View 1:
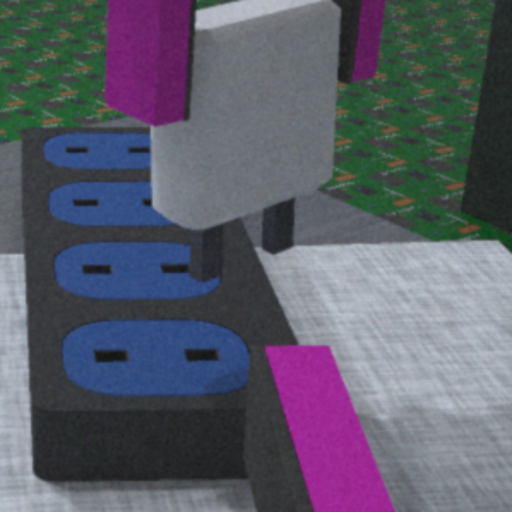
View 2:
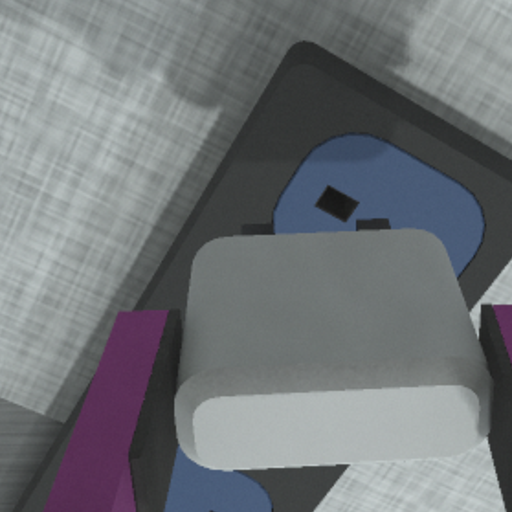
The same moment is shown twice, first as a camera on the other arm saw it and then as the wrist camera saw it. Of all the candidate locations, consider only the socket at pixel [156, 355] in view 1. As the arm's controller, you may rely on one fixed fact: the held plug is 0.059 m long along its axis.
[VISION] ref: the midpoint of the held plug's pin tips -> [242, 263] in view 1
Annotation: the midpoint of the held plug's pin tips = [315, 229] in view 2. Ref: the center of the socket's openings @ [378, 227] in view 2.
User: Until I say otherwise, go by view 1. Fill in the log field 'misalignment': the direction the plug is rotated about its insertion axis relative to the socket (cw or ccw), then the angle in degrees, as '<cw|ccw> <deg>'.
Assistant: ccw 32
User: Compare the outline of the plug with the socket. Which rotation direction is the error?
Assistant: Counterclockwise
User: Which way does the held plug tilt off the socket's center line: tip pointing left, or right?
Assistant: right
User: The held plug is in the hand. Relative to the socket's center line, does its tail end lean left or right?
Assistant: left
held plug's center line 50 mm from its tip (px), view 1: [246, 51]
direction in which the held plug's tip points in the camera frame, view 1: [0.05, 0.90, 0.43]
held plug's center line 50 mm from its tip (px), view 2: [332, 387]
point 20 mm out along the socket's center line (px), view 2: [384, 269]
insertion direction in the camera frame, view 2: [0.00, -0.44, 0.90]
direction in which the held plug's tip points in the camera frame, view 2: [-0.06, -0.47, 0.88]
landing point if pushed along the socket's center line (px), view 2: [315, 177]
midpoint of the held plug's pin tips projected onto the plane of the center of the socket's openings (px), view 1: [234, 360]
